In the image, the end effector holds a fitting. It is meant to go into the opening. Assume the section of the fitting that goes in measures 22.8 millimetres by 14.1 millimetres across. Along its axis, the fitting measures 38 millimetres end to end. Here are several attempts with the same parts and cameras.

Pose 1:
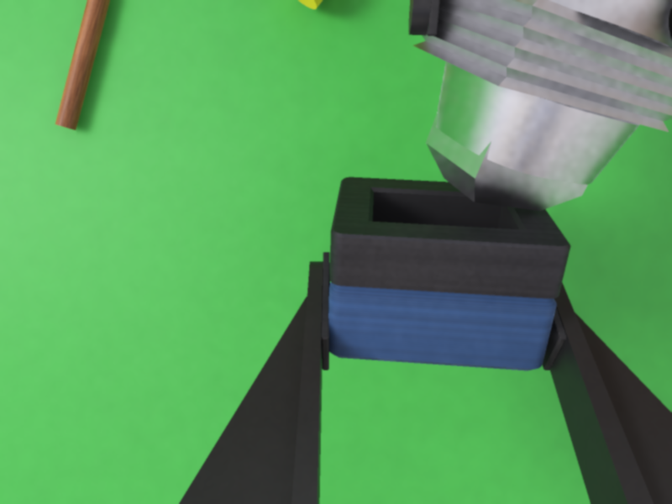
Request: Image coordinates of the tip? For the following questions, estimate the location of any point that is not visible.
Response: (492,194)
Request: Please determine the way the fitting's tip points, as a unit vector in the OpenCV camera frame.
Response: [-0.29, 0.85, 0.43]

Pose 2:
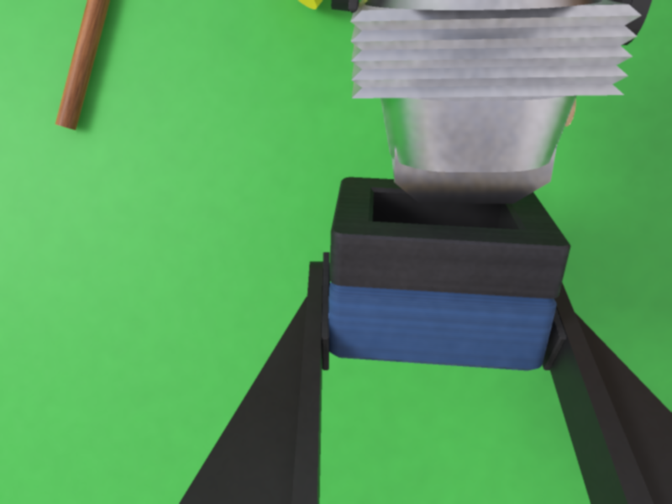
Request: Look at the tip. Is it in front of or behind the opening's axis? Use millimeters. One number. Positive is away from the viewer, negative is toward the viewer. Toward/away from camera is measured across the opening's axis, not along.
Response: -1.3
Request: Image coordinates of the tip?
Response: (462,192)
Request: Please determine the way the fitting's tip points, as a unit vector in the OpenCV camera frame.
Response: [0.03, 0.88, 0.48]

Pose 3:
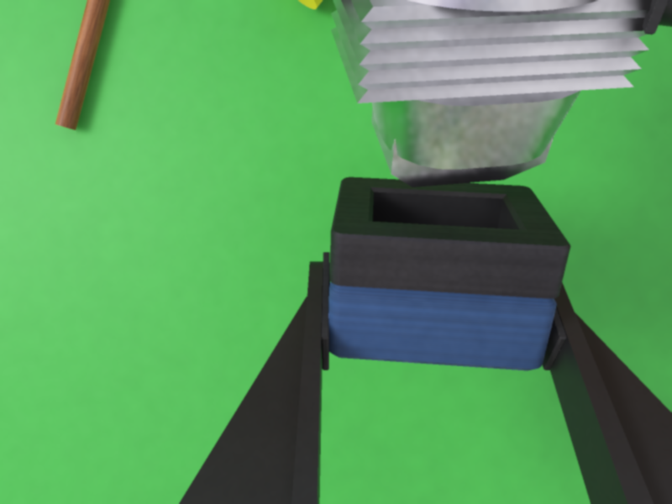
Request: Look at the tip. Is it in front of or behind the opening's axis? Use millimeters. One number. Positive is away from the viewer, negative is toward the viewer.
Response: -3.1
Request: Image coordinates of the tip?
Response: (449,166)
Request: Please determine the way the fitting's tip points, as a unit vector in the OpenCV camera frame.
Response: [-0.02, 0.73, 0.69]

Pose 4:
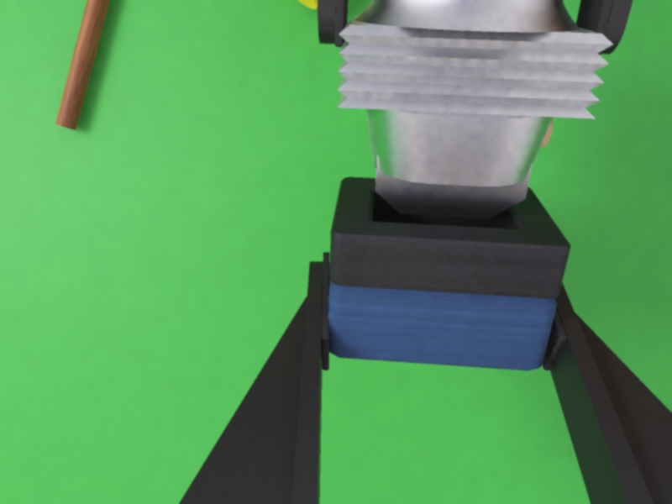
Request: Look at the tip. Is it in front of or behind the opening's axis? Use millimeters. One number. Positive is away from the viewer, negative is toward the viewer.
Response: 0.0
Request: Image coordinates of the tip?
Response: (442,206)
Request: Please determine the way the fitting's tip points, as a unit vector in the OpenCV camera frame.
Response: [-0.03, 0.89, 0.45]

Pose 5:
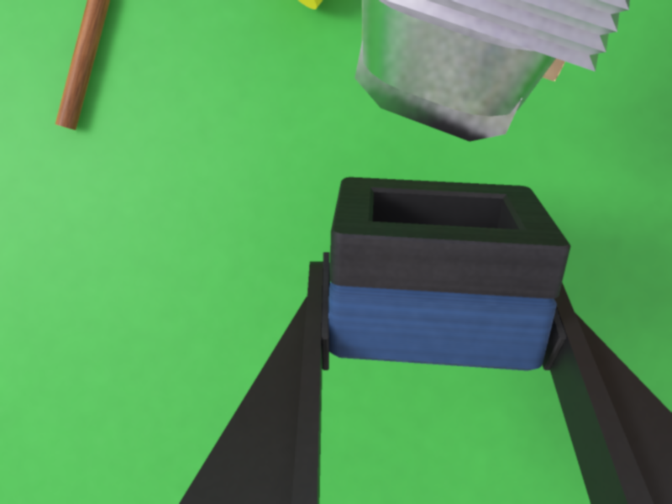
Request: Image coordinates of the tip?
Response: (432,111)
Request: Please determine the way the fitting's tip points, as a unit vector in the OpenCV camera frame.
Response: [-0.16, 0.68, 0.71]

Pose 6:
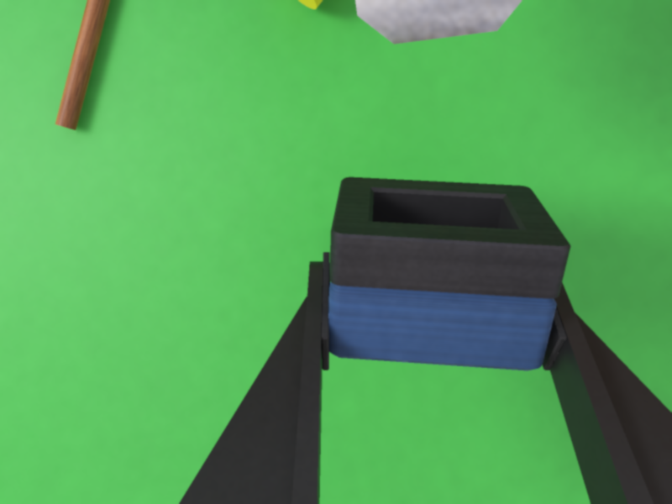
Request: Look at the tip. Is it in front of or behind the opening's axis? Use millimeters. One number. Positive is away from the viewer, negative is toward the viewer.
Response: 0.2
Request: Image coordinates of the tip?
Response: (446,34)
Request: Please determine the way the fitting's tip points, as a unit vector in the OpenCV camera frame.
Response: [0.15, 0.89, 0.43]

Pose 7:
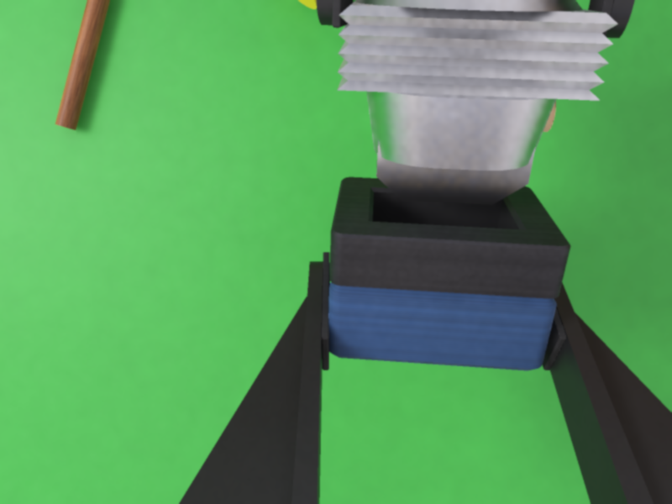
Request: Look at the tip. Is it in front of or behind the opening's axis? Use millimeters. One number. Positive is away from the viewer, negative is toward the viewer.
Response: -0.1
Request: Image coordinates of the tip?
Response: (443,192)
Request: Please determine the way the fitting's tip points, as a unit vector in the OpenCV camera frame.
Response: [-0.02, 0.89, 0.45]

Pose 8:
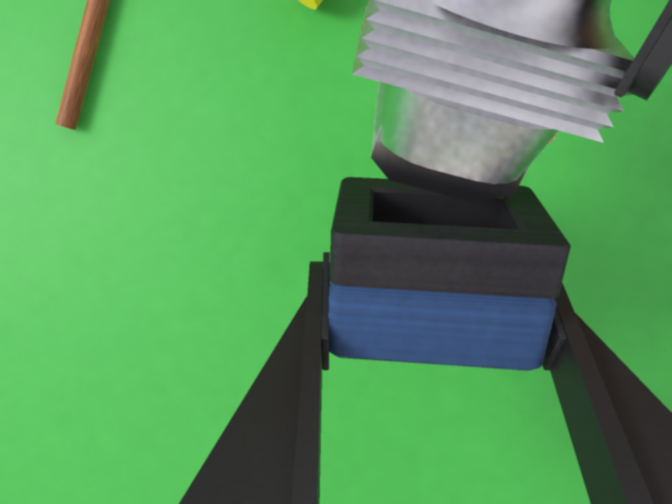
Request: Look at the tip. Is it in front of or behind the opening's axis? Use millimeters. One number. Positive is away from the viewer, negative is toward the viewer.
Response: 1.2
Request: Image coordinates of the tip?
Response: (431,176)
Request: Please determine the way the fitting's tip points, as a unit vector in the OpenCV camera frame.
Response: [-0.23, 0.73, 0.64]
